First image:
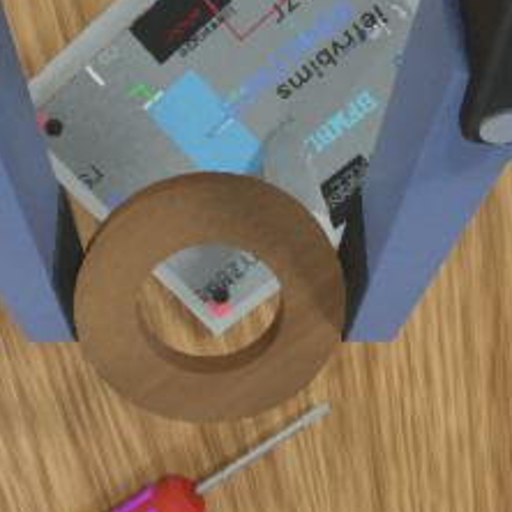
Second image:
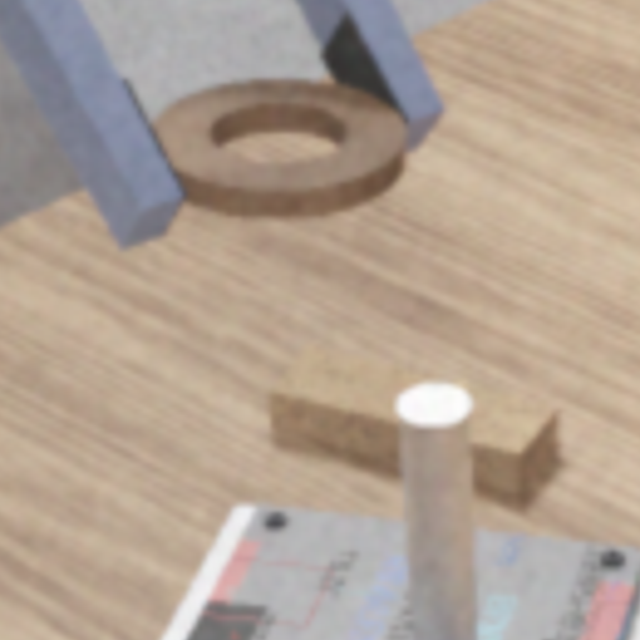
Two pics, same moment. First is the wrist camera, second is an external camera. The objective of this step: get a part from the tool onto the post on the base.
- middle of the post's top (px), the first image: (305, 237)
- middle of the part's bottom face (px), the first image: (209, 295)
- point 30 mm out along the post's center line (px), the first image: (321, 305)
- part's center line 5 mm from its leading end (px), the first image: (211, 311)
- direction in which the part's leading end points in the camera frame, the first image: [-0.05, -0.45, 0.89]
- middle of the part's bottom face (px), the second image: (279, 162)
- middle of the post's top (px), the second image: (434, 404)
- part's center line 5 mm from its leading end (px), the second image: (278, 133)
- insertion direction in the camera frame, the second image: [-0.02, 0.82, 0.57]
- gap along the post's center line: 47.6 mm
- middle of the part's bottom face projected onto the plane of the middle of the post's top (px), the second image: (299, 414)
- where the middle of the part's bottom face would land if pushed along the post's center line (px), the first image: (209, 185)
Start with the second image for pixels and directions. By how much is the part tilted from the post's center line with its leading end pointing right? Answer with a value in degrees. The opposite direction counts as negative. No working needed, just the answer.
-2
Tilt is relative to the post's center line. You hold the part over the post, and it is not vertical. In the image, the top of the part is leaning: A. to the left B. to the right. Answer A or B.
B
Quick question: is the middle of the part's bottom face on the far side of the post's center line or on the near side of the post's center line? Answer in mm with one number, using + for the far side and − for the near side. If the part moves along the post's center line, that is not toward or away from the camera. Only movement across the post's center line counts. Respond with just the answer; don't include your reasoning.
-0.5
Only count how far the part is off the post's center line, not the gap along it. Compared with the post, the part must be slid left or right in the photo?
Right
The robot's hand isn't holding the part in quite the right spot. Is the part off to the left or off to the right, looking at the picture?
It's off to the left.
